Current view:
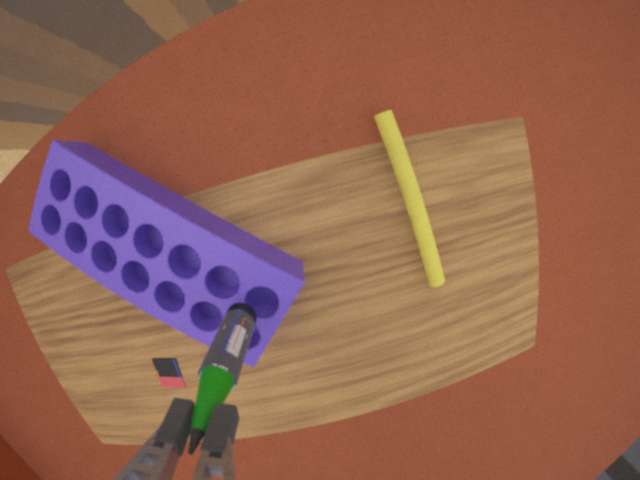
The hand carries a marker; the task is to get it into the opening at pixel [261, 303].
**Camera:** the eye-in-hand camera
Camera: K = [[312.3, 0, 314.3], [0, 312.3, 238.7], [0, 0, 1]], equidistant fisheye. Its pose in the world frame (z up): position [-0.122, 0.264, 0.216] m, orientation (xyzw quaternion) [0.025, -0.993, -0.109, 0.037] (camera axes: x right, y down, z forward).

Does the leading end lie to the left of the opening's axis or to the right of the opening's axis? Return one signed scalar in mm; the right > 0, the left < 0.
-9
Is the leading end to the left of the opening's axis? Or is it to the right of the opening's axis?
Left
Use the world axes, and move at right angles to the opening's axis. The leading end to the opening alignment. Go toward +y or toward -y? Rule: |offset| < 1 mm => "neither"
-y
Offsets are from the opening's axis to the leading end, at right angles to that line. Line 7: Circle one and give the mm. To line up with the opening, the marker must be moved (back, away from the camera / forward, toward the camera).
Forward, toward the camera, 7 mm
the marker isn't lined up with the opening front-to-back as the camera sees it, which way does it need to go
forward, toward the camera
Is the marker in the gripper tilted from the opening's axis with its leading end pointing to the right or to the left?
Right
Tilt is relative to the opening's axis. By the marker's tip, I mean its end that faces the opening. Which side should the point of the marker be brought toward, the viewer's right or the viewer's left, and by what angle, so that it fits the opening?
The viewer's left, 2°
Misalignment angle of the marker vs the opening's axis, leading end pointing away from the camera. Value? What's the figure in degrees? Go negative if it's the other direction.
-6
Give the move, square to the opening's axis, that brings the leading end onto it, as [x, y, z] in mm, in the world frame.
[-10.5, -4.1, 0.0]
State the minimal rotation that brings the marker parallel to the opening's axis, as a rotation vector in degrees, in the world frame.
[5, -4, 0]
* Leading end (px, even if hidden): (242, 315)
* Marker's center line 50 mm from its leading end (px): (220, 370)
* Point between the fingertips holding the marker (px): (206, 408)
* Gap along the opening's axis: 9 mm
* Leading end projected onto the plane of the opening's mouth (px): (244, 308)
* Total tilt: 6°
